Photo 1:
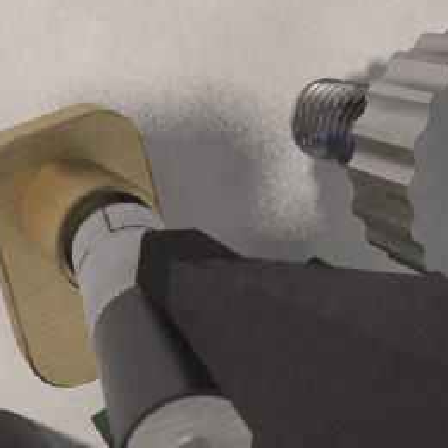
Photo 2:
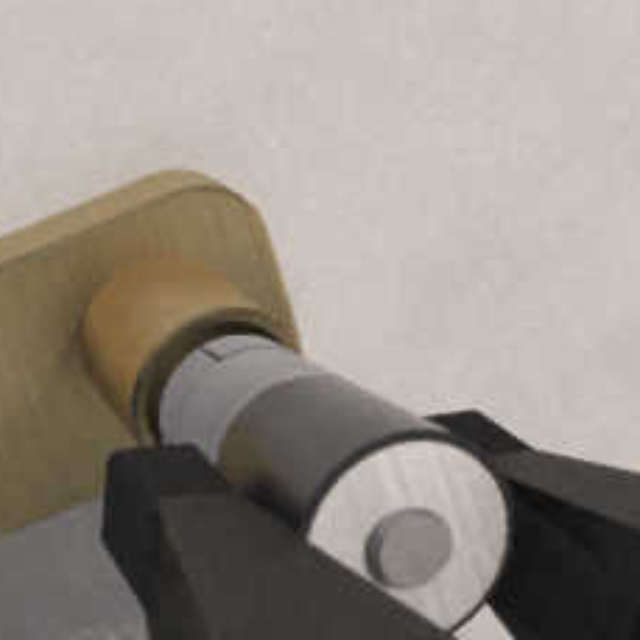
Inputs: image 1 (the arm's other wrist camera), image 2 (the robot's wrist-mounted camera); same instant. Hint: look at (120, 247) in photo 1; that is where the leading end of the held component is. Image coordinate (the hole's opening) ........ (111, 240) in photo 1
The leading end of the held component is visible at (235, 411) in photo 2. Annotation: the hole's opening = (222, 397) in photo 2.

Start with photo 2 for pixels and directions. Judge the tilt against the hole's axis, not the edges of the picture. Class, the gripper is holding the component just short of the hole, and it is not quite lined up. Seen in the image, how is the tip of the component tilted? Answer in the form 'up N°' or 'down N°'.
down 10.7°
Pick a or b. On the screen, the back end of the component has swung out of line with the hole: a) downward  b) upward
b
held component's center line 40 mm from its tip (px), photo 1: (171, 396)
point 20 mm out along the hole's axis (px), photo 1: (162, 281)
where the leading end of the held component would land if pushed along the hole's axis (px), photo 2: (221, 397)
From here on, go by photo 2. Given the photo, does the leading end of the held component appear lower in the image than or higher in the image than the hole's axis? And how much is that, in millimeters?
0.0 mm
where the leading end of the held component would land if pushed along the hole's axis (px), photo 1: (111, 240)
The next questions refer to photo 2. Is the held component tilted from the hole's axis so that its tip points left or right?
right
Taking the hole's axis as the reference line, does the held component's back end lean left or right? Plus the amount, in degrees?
left, 7.9°
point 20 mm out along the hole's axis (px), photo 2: (301, 476)
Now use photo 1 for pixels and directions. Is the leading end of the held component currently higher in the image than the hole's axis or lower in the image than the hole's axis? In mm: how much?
0.0 mm
